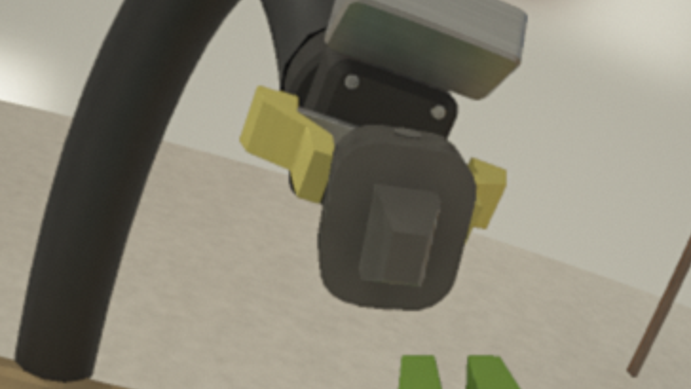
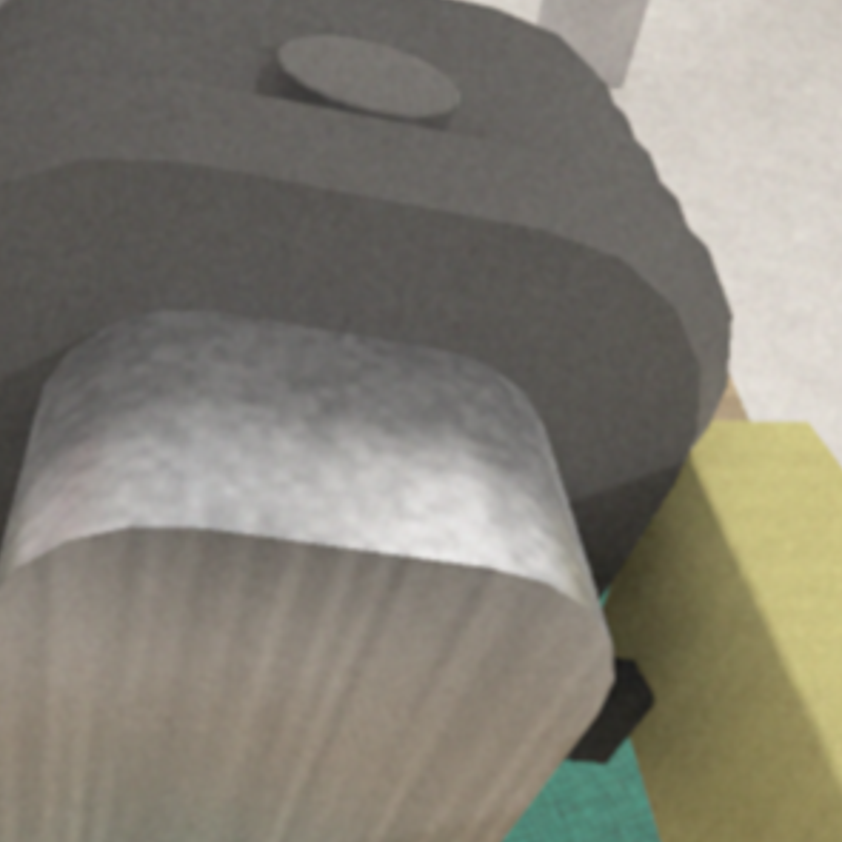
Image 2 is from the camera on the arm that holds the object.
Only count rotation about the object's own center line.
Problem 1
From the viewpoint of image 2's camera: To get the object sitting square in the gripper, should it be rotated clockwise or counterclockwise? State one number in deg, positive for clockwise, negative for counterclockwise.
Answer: -11
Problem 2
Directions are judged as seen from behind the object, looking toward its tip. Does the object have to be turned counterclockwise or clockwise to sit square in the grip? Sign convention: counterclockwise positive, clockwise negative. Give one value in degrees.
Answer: 11
